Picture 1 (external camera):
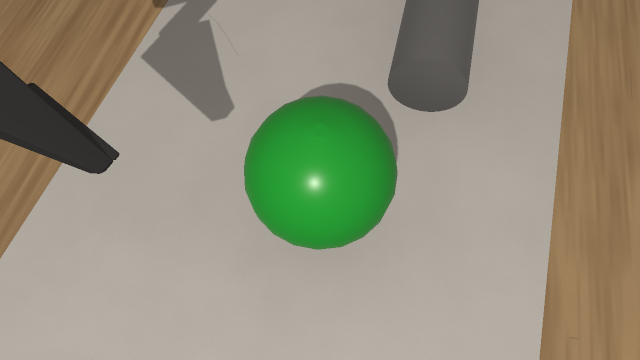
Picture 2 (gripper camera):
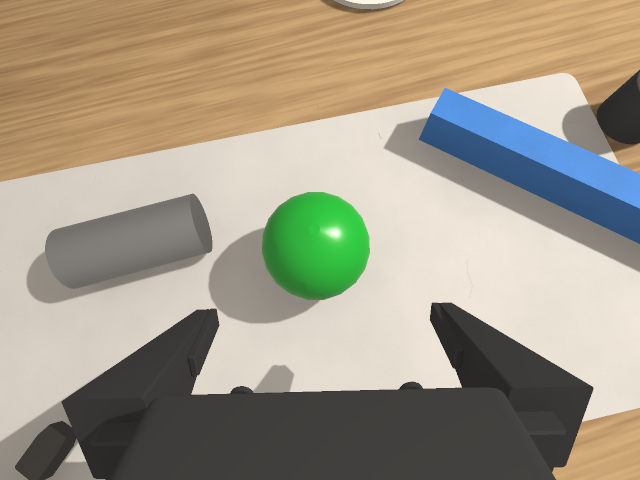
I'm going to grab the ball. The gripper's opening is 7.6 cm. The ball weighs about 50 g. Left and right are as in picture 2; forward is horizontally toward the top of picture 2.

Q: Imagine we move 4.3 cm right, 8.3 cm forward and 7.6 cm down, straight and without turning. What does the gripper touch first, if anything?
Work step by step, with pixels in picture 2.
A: Path of the gripper's tip: [324, 313] to [393, 189]
Height above the table: 7.1 cm to -0.5 cm
After 4.3 cm, a finger hits the ball at [273, 259].
Answer: The ball

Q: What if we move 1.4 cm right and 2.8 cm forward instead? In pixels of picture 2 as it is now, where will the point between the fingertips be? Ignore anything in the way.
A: [360, 239]

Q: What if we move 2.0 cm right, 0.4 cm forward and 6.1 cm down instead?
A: [361, 316]

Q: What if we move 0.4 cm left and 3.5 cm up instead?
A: [310, 300]

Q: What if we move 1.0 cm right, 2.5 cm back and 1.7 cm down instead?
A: [350, 383]
